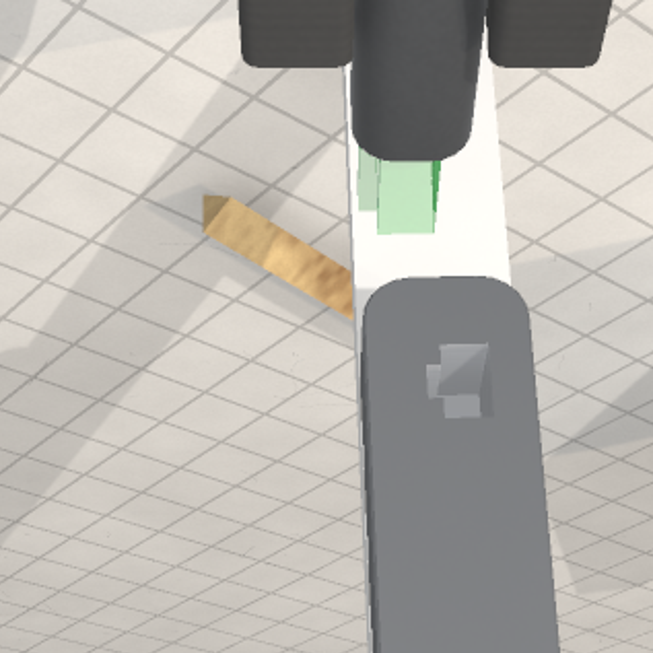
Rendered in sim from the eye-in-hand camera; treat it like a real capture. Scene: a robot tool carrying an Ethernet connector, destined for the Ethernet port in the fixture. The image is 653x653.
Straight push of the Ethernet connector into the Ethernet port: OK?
Not yet. Move the Ethernet connector 10.9 mm right and 2.5 mm farther from the camera. Then push it straight in.
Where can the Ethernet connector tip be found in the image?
(404, 195)
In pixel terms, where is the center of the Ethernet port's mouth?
(466, 380)
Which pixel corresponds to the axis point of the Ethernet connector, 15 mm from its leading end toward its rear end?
(410, 106)
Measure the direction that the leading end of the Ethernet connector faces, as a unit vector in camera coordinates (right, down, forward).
[0.00, 0.40, 0.92]
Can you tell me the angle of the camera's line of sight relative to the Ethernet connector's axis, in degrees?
38
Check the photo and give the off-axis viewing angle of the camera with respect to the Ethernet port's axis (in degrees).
30
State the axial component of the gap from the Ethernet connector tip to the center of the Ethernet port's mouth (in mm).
45.0
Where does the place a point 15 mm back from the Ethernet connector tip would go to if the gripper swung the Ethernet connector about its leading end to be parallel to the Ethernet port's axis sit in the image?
(410, 110)
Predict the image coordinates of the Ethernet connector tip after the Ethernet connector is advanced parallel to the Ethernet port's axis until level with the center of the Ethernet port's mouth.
(389, 386)
